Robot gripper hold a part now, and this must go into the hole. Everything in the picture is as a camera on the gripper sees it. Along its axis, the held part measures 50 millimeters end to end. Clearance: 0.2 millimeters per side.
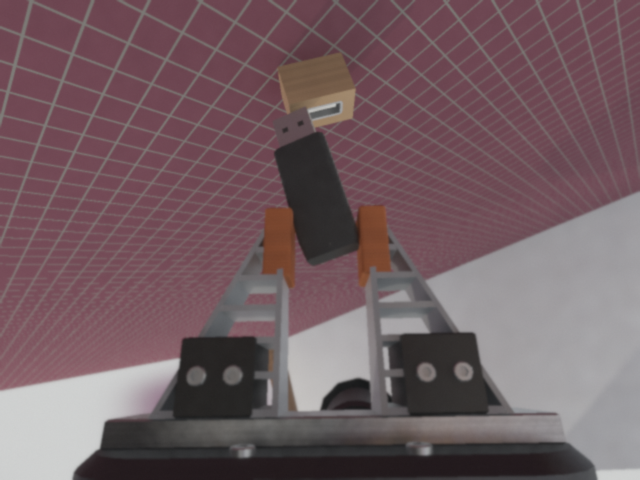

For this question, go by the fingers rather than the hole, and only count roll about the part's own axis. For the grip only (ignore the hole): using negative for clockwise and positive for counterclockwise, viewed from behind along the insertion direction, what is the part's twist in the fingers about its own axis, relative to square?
15°

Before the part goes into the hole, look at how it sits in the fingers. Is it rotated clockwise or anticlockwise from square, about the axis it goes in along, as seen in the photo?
It's rotated anticlockwise from square.

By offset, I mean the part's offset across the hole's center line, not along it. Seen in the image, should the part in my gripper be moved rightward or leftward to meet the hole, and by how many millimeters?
Rightward, 10.5 mm

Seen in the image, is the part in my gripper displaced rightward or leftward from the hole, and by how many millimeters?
Leftward, 10.5 mm

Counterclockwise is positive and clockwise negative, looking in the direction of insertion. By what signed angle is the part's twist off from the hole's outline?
+15°

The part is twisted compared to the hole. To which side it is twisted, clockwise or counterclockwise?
Counterclockwise

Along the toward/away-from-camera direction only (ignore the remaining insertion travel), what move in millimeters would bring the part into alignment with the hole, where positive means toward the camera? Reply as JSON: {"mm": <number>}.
{"mm": -4.4}

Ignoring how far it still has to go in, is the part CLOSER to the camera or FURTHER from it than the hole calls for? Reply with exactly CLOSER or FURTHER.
CLOSER

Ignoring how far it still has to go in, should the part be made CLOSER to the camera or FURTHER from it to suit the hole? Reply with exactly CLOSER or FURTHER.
FURTHER

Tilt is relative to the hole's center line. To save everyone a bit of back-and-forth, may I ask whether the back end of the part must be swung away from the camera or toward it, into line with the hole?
Away

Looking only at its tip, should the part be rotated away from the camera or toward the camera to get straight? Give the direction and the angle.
Toward the camera, 2°
